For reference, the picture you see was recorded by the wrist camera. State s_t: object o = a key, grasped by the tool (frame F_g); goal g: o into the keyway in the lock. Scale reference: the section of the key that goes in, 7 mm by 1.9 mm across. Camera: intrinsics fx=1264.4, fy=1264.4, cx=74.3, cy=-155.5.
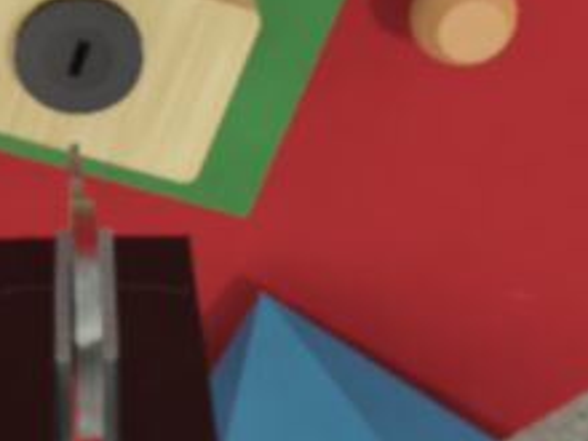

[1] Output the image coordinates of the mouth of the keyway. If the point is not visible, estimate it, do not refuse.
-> (78, 59)
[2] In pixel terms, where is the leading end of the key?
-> (73, 149)
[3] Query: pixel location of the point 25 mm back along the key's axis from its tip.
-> (79, 236)
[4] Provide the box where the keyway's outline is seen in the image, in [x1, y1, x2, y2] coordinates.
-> [65, 39, 91, 78]
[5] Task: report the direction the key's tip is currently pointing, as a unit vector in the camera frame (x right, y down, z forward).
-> [-0.04, -0.25, 0.97]
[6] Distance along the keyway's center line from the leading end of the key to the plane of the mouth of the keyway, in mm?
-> 26.9 mm
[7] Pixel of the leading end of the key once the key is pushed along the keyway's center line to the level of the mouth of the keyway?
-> (73, 63)
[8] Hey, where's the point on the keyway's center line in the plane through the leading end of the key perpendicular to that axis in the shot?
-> (79, 144)
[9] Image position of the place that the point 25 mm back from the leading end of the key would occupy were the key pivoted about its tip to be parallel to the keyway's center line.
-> (74, 251)
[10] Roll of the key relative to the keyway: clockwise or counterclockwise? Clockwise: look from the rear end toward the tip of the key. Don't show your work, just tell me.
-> Counterclockwise
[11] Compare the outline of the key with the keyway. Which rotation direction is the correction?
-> Clockwise
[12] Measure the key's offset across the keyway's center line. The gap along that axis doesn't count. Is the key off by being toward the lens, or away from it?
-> Away from the lens, 0.9 mm.
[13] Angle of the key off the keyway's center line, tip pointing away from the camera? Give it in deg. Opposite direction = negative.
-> +5.5
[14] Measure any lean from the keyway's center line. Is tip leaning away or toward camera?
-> away
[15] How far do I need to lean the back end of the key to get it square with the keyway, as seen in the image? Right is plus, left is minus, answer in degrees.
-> -1.9°
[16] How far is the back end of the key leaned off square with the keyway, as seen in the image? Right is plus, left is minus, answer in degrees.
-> 1.9°
